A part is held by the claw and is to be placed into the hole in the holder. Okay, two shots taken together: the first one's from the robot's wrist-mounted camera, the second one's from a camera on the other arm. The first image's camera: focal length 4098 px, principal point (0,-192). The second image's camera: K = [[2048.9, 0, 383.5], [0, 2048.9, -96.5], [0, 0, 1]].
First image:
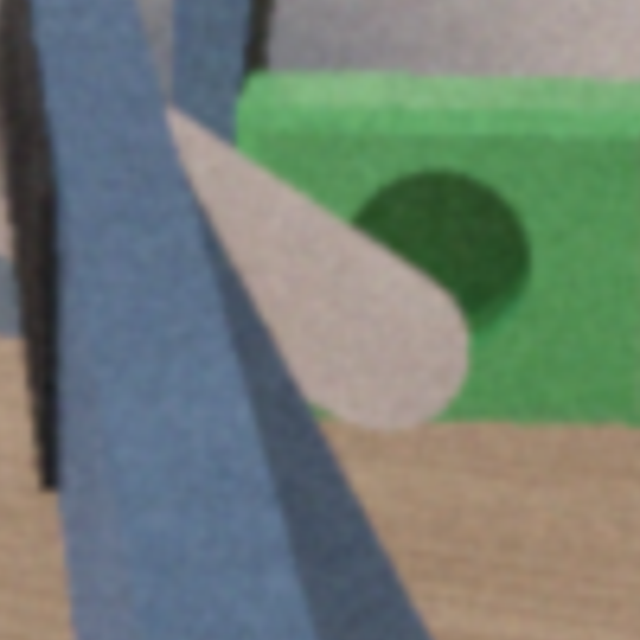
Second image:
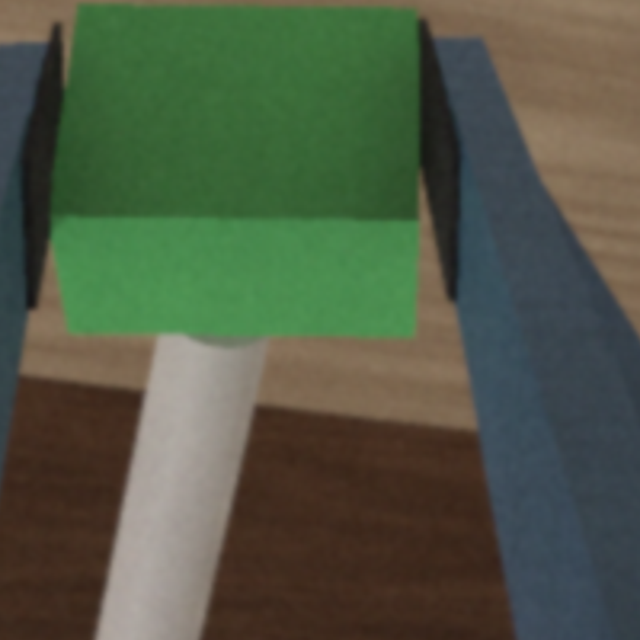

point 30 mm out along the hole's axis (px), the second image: (254,439)
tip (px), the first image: (389,350)
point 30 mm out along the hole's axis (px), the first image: (428,364)
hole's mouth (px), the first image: (437,263)
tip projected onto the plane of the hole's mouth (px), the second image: (211,212)
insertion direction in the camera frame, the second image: [0.01, -0.69, -0.72]
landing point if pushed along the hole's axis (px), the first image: (395,305)

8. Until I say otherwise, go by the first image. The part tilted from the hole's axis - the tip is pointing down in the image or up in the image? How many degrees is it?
down, 17.8 degrees

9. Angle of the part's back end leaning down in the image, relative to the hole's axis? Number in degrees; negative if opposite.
-17.8

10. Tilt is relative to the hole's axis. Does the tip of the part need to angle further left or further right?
Further left

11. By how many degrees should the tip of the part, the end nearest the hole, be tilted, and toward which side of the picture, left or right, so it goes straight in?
11.1° to the left

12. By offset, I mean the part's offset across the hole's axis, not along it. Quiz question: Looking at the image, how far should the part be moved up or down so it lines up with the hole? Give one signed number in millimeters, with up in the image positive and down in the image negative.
+2.6 mm

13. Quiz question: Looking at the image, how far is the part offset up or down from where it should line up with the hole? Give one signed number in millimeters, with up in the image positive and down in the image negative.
-2.6 mm

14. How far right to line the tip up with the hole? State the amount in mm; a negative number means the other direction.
+2.5

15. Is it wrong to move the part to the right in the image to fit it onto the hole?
No
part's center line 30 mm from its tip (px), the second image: (162,571)
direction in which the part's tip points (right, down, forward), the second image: [0.21, -0.86, -0.46]
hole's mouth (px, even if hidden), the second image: (241,240)
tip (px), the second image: (219,310)
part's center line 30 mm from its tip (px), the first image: (259,277)

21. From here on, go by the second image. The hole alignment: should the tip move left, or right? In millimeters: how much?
right, 2.1 mm
